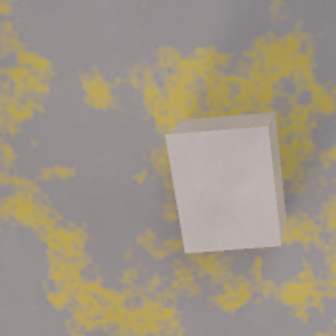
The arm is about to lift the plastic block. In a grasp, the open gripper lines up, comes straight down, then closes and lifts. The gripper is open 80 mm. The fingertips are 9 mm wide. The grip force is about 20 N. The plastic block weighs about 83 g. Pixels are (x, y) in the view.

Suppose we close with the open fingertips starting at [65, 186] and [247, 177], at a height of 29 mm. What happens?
A finger hits the plastic block on the way in.
